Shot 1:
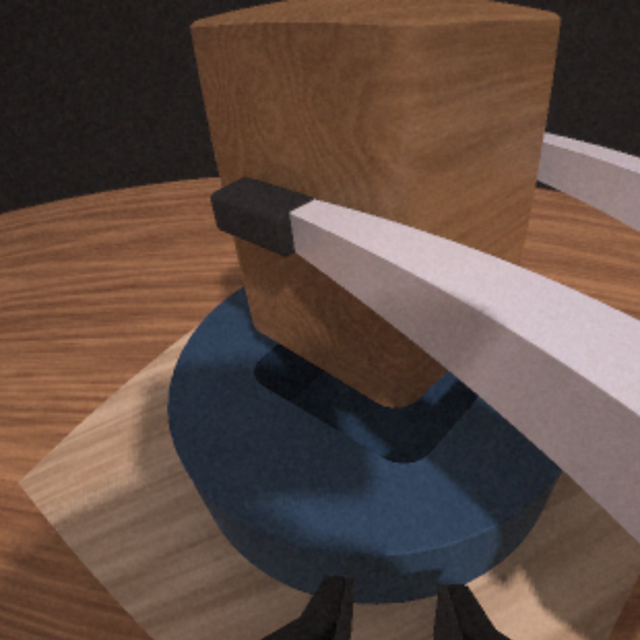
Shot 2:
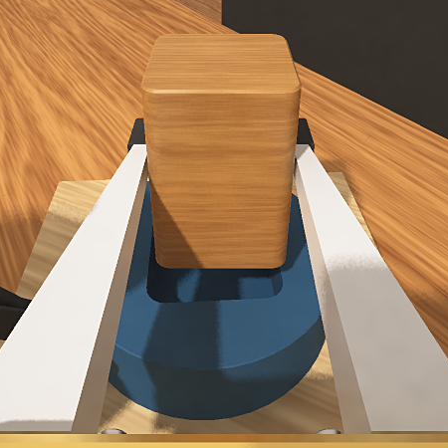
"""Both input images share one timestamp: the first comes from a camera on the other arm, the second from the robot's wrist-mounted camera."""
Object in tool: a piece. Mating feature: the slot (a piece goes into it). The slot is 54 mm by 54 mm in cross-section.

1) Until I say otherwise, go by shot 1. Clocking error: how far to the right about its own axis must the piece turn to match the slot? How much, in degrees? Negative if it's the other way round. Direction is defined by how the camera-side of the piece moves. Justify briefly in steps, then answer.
Across its leading end, its midline runs from x=315, y=278 to x=463, y=354
Matched to the slot, that would run from x=312, y=281 to x=467, y=351
So it's rolled about 3° to the left
Answer: 3

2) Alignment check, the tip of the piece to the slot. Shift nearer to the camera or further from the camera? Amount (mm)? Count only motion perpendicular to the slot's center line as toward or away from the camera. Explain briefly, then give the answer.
Shot 1: leading end at x=383, y=312, slot at x=385, y=355
Shot 2: leading end at x=220, y=223, slot at x=213, y=248
Let g be the gap along the axis, d the offset away from shot 1's camera, and s the offset to the right in shot 1
s ≈ -0.4 mm
In shot 1 it looks 11.2 mm out along the axis: 0.72 g + 0.69 d = 11.2
In shot 2 it looks 3.4 mm across the axis (right is positive): 0.78 d + 0.63 s = 3.4
Solving: g = 11.1 mm, d = 4.7 mm
Answer: nearer, 4.7 mm
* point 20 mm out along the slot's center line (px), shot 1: x=385, y=295
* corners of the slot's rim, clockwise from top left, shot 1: x=242, y=373, x=367, y=274, x=522, y=344, x=411, y=475
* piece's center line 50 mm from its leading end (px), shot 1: x=381, y=124
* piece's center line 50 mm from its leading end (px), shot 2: x=221, y=122
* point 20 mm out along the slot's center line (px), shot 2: x=212, y=212
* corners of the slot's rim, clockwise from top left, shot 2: x=154, y=208, x=266, y=204, x=286, y=297, x=144, y=303
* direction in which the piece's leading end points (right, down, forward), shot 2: [0.00, 0.88, 0.48]
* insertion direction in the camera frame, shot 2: [0.00, 0.88, 0.48]
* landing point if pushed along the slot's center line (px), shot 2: x=220, y=242
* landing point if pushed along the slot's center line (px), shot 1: x=384, y=343
